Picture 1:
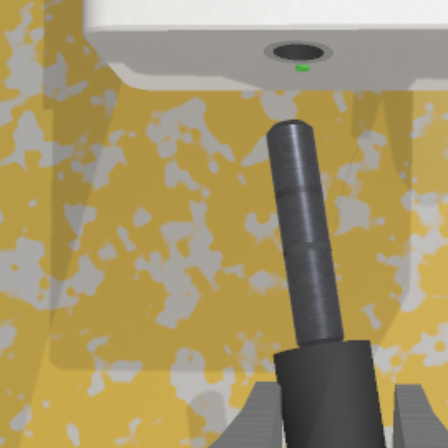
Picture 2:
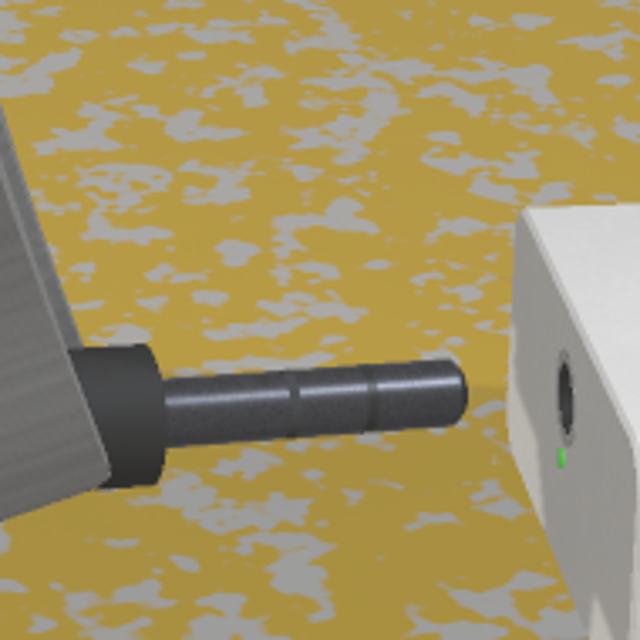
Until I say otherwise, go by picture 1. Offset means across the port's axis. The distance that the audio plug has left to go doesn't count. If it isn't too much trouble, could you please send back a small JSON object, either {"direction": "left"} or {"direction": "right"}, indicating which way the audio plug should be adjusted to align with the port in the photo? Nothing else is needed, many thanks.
{"direction": "right"}
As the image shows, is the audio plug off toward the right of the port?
No
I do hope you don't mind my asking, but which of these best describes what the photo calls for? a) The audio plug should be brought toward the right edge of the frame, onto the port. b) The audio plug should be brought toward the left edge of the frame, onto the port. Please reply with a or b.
a
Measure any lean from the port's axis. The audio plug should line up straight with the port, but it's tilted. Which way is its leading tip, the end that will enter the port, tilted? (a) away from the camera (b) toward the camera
a
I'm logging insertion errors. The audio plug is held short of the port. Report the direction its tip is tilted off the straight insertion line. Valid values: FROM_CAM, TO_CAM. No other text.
FROM_CAM
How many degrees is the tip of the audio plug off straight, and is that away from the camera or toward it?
4°, away from the camera
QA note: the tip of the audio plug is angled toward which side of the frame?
Left
